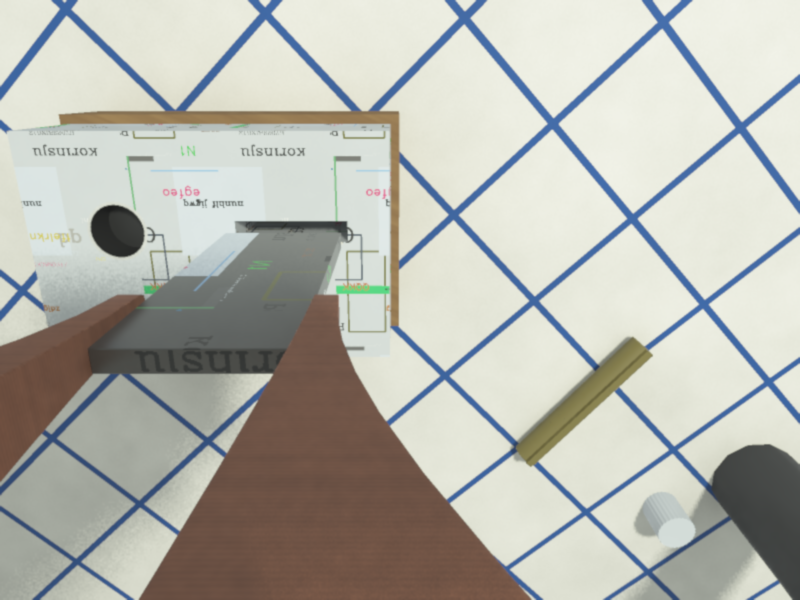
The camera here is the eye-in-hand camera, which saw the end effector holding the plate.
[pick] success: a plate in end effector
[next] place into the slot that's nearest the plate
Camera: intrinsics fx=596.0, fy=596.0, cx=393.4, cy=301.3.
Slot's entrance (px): (291,231)
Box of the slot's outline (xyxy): [234, 221, 348, 241]
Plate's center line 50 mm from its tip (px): (246,290)
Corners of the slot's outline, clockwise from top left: (234,221), (347,221), (348,241), (236,241)
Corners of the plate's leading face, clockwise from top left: (225,232), (340,232), (341,247), (227,247)
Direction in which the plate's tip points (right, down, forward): [0.00, -0.33, 0.94]
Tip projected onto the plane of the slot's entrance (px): (292,228)
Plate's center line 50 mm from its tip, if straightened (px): (245,292)
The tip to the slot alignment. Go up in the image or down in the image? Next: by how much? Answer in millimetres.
Down, 1.1 mm
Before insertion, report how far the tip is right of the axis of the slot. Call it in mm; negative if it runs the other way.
+0.4
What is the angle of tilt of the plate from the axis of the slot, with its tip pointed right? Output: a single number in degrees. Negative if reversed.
0
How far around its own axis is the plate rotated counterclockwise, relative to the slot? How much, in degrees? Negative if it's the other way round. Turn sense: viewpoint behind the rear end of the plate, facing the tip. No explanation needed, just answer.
0
